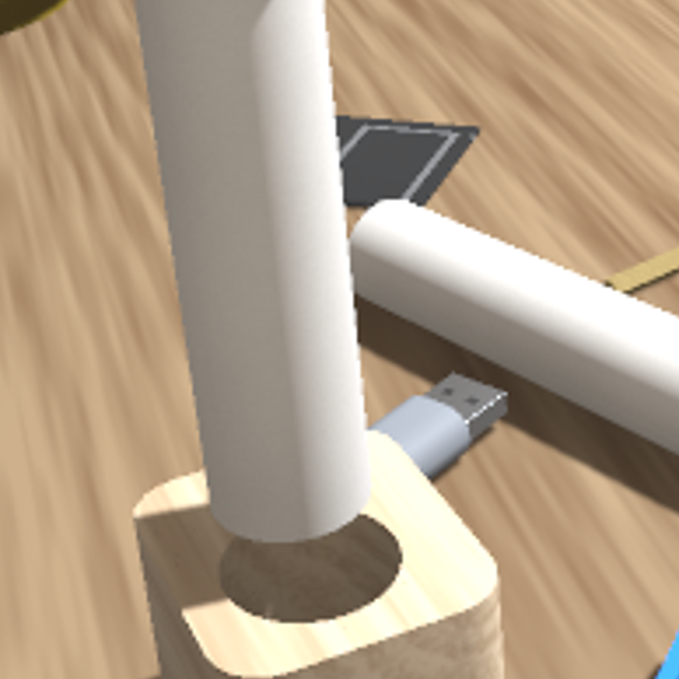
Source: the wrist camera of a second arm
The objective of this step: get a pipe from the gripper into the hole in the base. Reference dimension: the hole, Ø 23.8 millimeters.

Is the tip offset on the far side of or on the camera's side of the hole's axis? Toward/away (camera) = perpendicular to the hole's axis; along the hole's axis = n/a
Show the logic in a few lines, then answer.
Tip at (290,492), hole at (309,562)
Gap along the axis ≈ 6.7 mm
Pushed straight in, it lands at (295,533)
Its miss has a component of 30.6 px away from the camera
Scale that way ≈ 4.7 px/mm
Offset = 30.6 / 4.7 = 6.5 mm
Answer: far side
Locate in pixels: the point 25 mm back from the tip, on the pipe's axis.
(270,326)
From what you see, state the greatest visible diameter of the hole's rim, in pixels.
184 px
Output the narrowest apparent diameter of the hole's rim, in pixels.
114 px
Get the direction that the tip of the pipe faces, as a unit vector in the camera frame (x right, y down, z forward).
[0.09, 0.89, 0.44]
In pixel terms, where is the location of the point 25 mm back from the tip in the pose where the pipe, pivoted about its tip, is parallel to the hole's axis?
(270,326)
